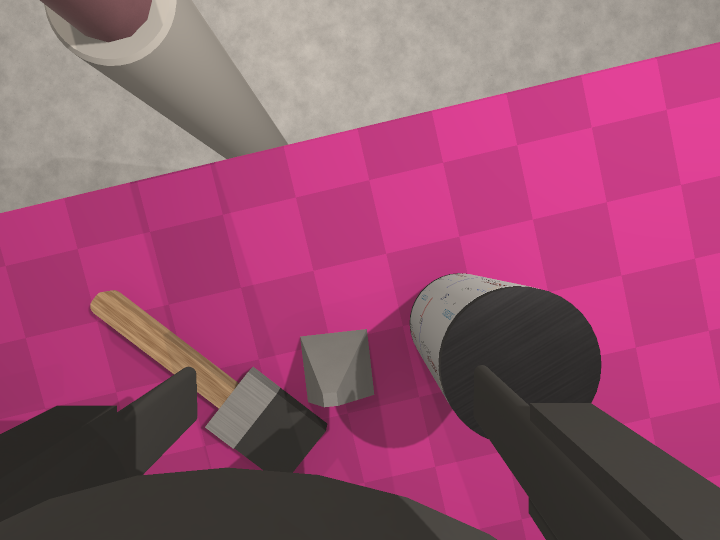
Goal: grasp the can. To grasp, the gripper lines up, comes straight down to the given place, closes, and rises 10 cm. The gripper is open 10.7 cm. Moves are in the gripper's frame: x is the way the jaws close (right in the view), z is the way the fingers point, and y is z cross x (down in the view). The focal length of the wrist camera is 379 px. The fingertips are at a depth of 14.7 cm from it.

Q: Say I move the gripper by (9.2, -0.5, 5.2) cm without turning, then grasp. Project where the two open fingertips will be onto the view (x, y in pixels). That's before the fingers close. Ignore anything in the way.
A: (415, 347) and (620, 346)

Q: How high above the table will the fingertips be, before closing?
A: 8.6 cm

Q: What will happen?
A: It's held firmly, and lifts cleanly.

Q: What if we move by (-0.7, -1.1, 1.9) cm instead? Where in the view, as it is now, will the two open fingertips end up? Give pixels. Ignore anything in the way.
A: (199, 354) and (444, 353)

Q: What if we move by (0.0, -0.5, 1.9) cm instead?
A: (216, 365) and (460, 364)

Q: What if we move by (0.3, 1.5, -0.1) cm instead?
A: (206, 434) and (482, 433)

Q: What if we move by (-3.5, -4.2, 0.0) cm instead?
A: (104, 286) and (383, 284)
